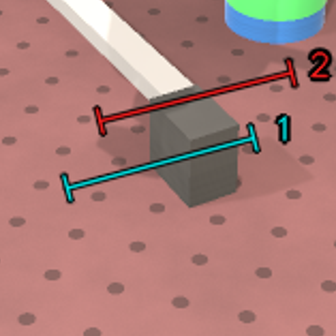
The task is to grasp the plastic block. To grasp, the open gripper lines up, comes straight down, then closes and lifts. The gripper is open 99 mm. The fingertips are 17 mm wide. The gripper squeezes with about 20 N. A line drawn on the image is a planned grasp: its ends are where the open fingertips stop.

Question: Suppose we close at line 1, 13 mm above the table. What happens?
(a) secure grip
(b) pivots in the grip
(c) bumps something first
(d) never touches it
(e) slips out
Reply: a
